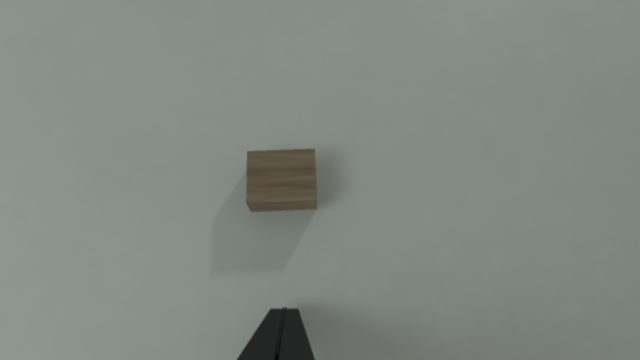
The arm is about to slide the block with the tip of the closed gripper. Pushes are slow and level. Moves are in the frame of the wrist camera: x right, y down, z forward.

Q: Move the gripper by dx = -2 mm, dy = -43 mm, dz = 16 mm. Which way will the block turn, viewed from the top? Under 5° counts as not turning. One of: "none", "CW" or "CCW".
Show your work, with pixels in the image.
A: The push goes from (284, 319) to (282, 200).
In the image, it goes mostly up.
The center of mass is at (282, 180).
The push's line passes through the center of mass.
Pushing up, through the center of mass, slides it with almost no turn.
Answer: none
